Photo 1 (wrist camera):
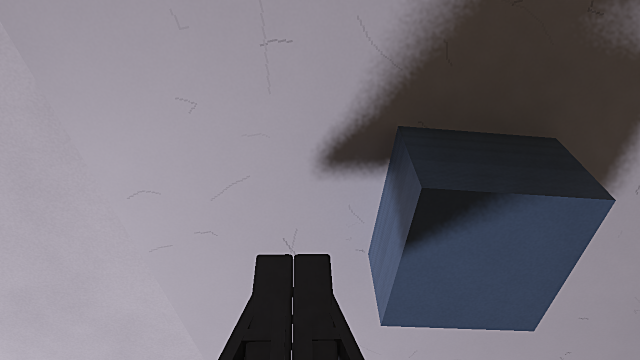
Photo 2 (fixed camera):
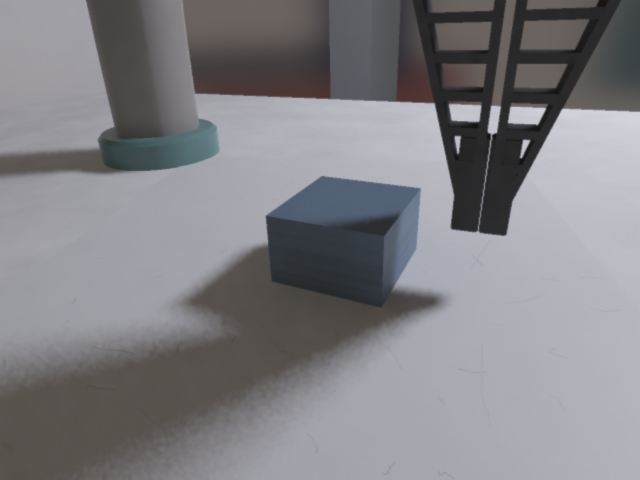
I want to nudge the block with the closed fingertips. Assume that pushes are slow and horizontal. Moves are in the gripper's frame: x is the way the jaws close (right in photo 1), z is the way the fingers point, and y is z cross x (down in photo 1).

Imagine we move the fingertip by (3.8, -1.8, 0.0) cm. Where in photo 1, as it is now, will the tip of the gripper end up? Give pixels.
(441, 213)

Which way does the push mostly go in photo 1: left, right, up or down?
right

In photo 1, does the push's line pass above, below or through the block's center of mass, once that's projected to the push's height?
Above it

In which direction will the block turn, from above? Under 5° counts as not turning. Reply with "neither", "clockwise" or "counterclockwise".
clockwise
